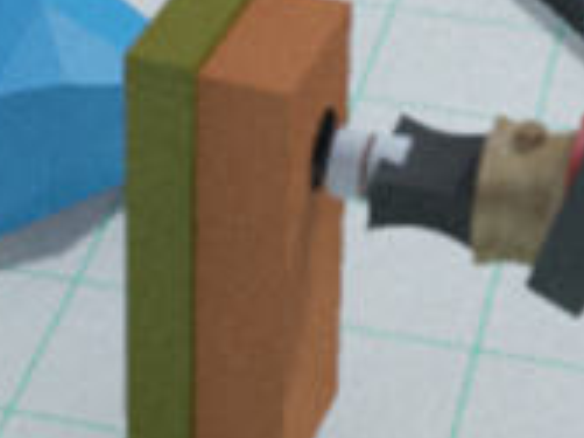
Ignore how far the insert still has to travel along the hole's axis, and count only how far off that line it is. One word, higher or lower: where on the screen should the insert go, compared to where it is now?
higher

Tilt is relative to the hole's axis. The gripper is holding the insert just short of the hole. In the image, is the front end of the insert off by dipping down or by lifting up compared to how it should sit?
down
